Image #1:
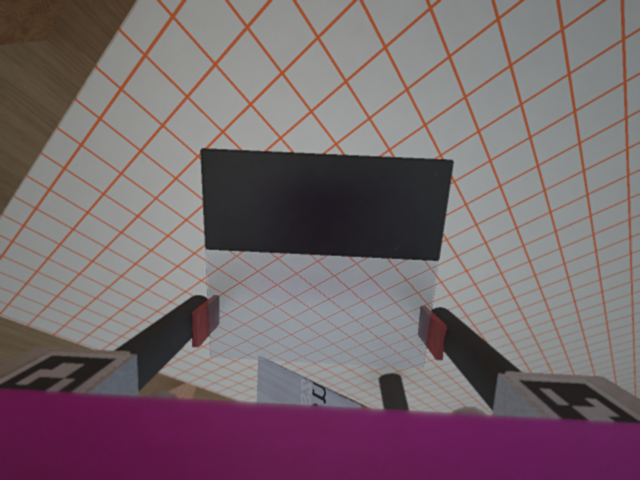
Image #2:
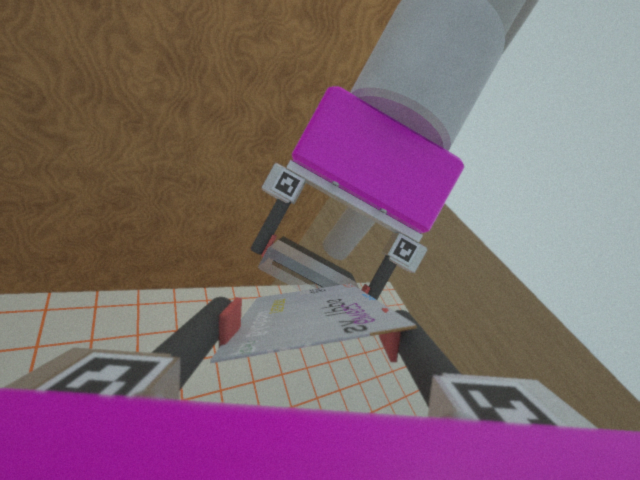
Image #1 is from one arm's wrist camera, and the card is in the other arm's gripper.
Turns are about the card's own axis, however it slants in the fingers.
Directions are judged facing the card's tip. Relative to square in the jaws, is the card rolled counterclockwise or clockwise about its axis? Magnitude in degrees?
12° clockwise
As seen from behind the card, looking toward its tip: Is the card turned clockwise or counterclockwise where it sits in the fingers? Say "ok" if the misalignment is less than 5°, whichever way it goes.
counterclockwise
